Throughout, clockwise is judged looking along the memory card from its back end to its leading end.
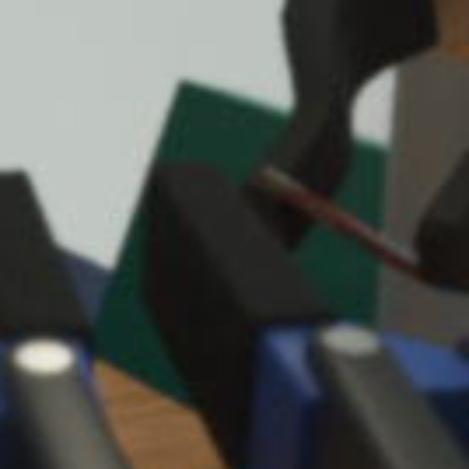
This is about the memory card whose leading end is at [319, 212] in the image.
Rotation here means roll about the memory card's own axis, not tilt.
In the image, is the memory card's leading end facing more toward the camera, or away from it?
Toward
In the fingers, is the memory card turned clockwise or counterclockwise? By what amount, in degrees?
Counterclockwise, 20.4°
